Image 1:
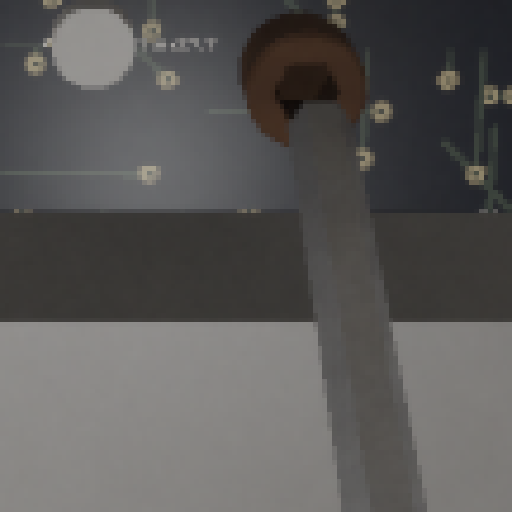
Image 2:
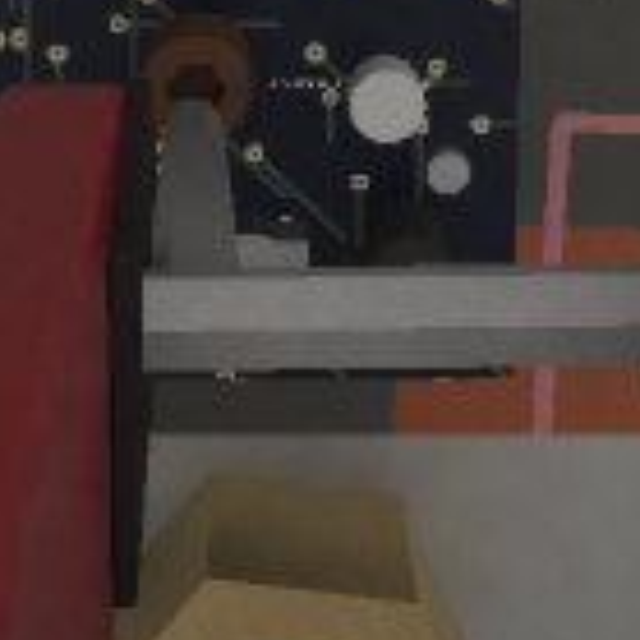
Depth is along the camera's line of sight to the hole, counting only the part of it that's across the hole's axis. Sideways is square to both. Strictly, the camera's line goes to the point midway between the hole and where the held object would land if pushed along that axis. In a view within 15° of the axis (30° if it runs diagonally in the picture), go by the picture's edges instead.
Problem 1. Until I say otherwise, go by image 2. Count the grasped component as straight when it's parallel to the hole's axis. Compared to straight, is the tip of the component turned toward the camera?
No
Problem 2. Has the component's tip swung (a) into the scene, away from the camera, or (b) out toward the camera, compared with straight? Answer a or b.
a
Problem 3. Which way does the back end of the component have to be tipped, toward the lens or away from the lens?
Away from the lens
